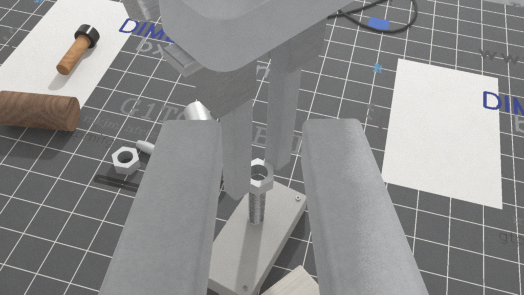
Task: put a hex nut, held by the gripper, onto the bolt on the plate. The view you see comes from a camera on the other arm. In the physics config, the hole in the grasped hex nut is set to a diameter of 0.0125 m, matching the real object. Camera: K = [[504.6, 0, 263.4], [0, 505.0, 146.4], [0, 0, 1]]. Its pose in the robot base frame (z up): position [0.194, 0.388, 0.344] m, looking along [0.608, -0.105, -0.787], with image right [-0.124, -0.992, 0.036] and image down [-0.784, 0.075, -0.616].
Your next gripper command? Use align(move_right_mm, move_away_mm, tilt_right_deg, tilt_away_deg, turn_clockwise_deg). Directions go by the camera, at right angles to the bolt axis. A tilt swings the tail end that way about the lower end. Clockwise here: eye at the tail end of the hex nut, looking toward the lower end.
align(0.1, 0.1, 0, 0, 0)

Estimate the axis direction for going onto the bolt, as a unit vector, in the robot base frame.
[0.00, 0.00, -1.00]

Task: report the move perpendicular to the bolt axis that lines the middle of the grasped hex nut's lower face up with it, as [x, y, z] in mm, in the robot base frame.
[0.1, -0.1, 0.0]

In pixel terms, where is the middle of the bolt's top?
(257, 181)

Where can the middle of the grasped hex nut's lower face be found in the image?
(257, 181)

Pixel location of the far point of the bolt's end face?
(258, 174)

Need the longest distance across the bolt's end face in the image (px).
18

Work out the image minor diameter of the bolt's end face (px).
15

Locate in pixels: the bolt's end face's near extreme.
(257, 189)

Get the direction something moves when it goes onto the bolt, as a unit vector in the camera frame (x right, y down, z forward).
[-0.04, 0.62, 0.79]

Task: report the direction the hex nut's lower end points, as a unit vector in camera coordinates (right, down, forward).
[-0.04, 0.61, 0.79]

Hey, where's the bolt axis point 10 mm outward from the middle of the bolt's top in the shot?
(258, 172)

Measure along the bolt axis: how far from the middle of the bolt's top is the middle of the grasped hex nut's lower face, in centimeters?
0.02 cm

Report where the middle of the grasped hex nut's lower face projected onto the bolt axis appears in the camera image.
(257, 181)

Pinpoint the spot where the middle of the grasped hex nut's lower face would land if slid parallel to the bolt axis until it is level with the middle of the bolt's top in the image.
(257, 181)
